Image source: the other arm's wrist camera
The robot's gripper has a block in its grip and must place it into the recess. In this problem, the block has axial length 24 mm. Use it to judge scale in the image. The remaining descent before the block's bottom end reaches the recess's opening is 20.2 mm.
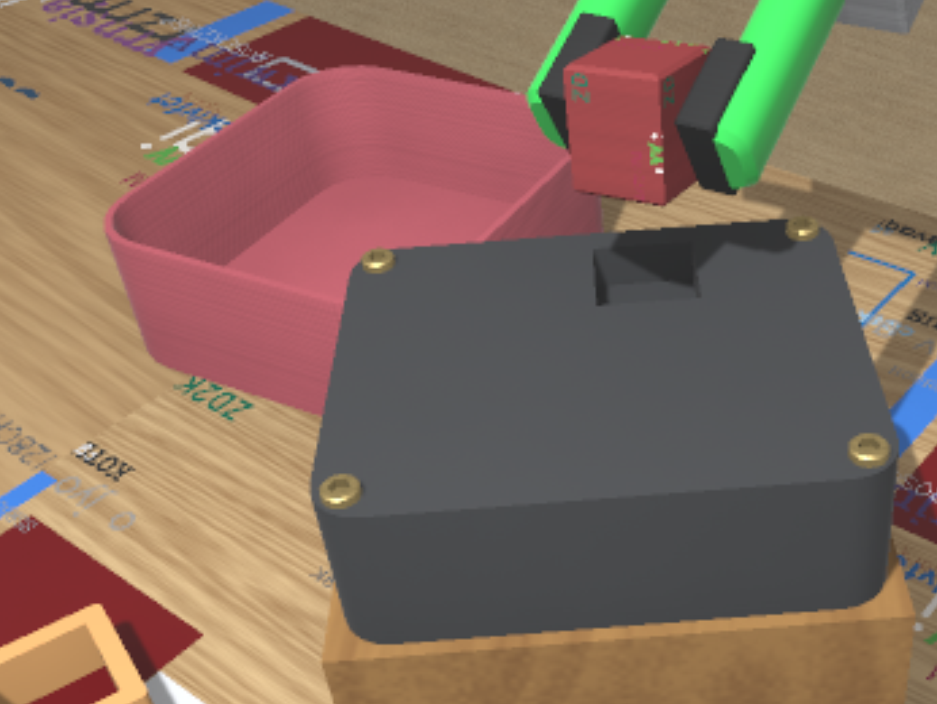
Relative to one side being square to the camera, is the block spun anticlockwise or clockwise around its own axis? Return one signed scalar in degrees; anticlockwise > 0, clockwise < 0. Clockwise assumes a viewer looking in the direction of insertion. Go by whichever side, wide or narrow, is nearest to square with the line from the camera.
-31
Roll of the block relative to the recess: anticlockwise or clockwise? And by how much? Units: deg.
33 degrees clockwise
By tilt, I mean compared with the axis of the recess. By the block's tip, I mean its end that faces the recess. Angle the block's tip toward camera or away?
away
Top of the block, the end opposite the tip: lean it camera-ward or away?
Camera-ward
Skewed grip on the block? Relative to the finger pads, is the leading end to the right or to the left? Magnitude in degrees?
4 degrees right
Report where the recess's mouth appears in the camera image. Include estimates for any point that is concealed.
(645, 272)
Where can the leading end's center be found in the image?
(645, 182)
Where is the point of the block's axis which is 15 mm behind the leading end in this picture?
(640, 102)
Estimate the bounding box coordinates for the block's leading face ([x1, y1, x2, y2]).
[580, 160, 709, 206]
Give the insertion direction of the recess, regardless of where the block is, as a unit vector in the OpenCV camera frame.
[0.06, 0.77, 0.64]
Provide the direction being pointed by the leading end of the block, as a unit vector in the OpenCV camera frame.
[0.06, 0.85, 0.53]
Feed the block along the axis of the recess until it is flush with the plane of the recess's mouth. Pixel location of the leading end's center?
(650, 275)
